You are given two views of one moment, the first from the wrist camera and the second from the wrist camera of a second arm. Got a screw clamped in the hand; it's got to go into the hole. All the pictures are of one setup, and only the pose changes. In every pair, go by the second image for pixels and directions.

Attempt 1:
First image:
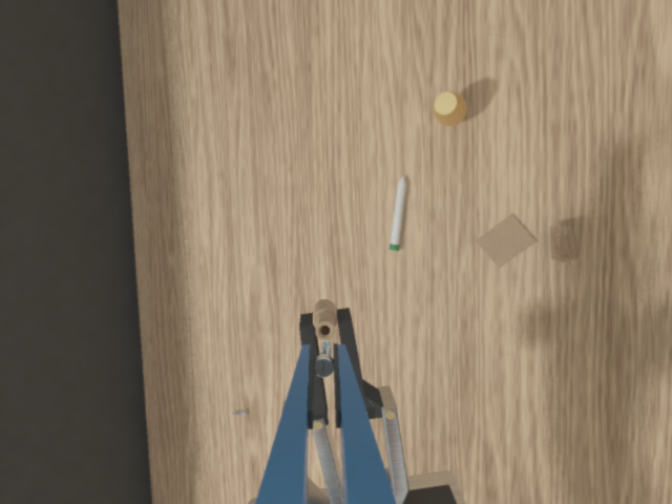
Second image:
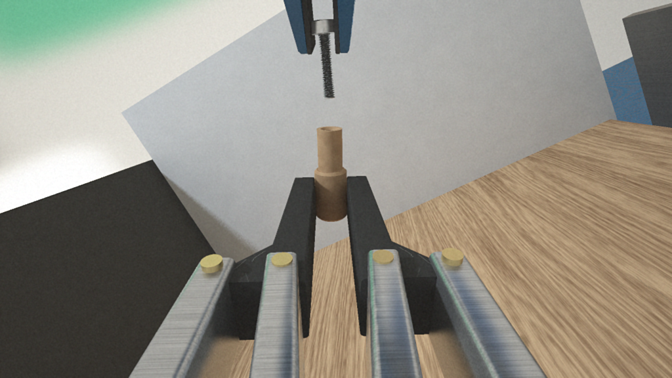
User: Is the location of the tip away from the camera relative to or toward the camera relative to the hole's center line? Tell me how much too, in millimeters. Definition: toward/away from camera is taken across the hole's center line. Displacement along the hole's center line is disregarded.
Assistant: Toward, 2.2 mm
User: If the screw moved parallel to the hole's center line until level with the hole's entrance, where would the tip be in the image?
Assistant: [330, 129]

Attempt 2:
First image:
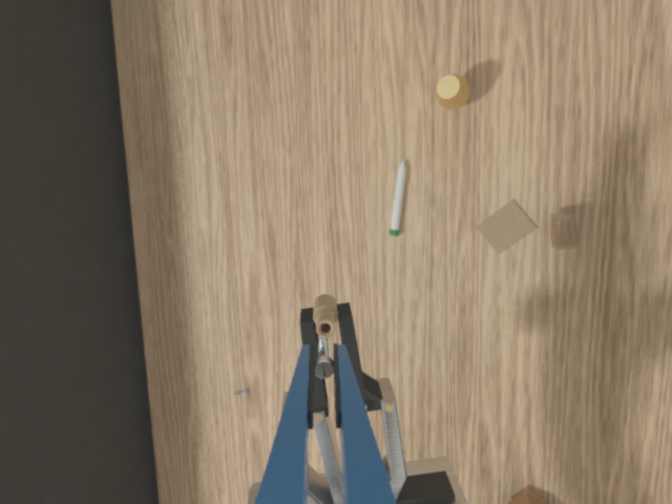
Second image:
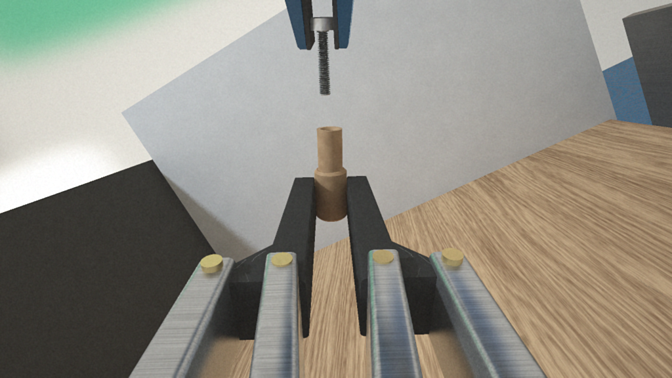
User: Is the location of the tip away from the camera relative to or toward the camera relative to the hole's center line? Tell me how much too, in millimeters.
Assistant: 0.0 mm
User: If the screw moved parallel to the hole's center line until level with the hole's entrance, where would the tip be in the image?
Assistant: [325, 128]

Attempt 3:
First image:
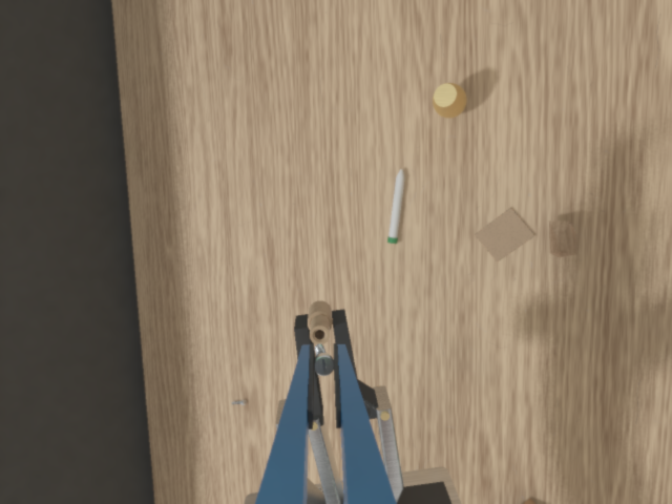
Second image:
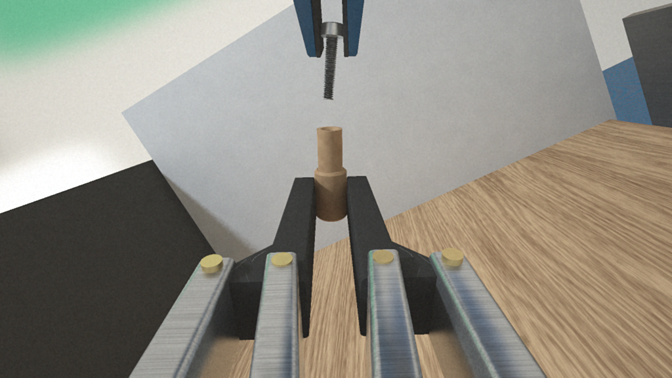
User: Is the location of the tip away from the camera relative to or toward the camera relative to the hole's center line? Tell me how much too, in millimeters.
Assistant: Toward, 1.6 mm
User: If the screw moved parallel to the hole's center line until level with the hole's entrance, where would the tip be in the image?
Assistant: [328, 129]

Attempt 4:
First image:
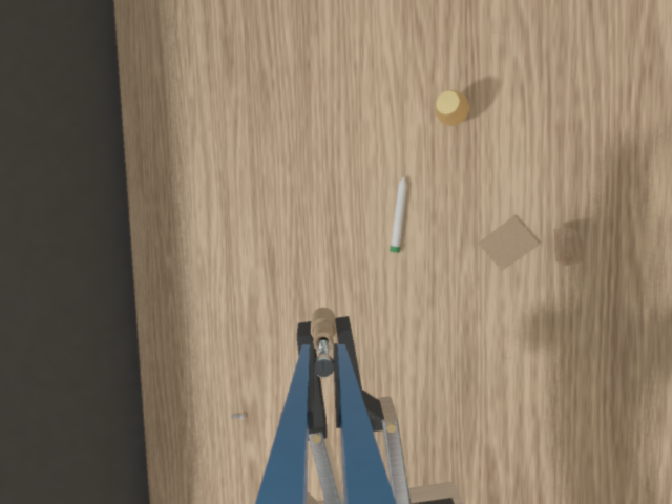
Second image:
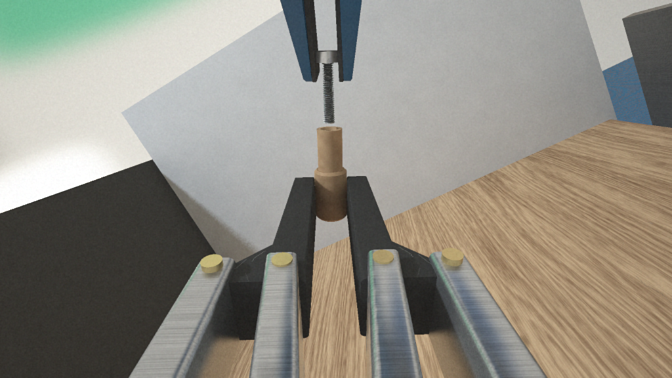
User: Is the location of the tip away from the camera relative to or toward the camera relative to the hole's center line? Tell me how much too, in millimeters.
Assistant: 0.0 mm
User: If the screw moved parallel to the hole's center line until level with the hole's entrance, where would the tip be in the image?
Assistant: [329, 128]

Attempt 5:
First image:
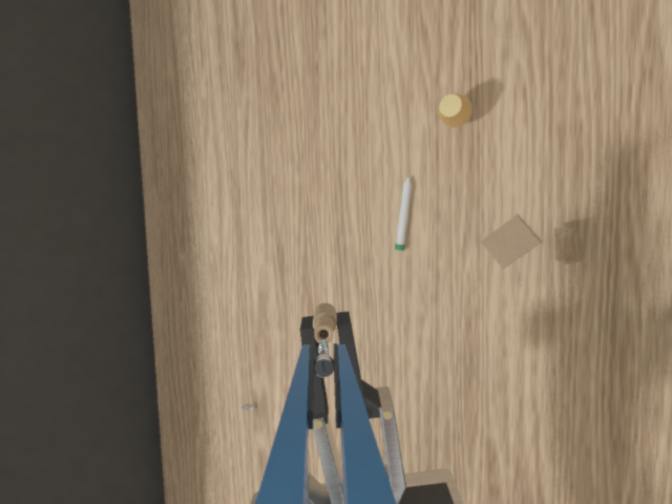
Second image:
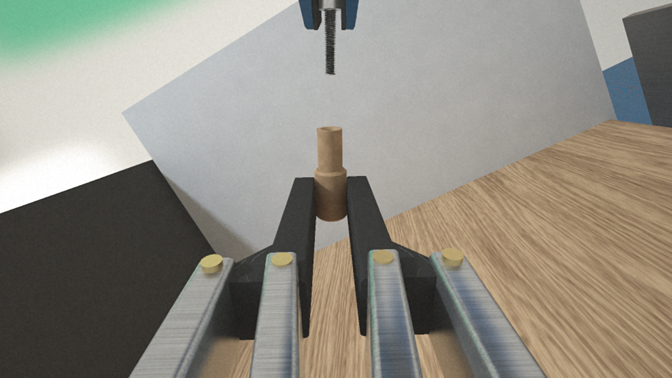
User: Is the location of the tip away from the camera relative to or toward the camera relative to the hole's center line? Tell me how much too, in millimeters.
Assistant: Away, 2.4 mm
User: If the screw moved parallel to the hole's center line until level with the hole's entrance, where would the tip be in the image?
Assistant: [331, 127]

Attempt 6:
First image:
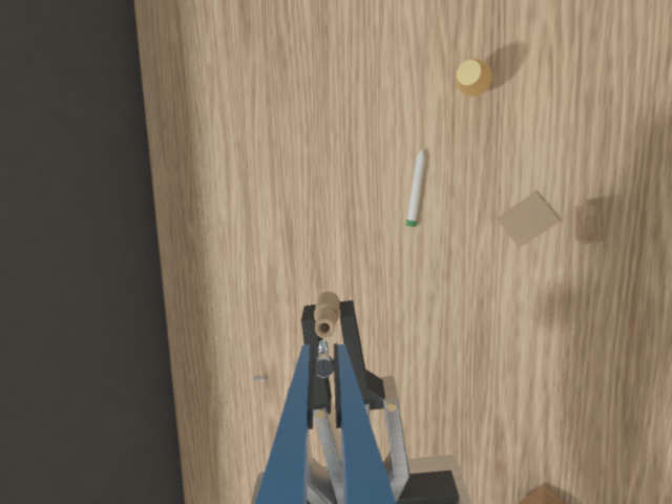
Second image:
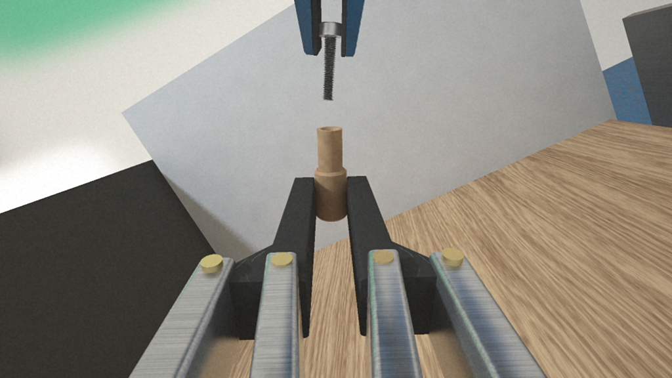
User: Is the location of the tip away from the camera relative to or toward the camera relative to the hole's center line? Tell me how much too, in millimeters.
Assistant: Toward, 2.5 mm
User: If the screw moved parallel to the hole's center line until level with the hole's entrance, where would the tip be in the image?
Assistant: [328, 130]
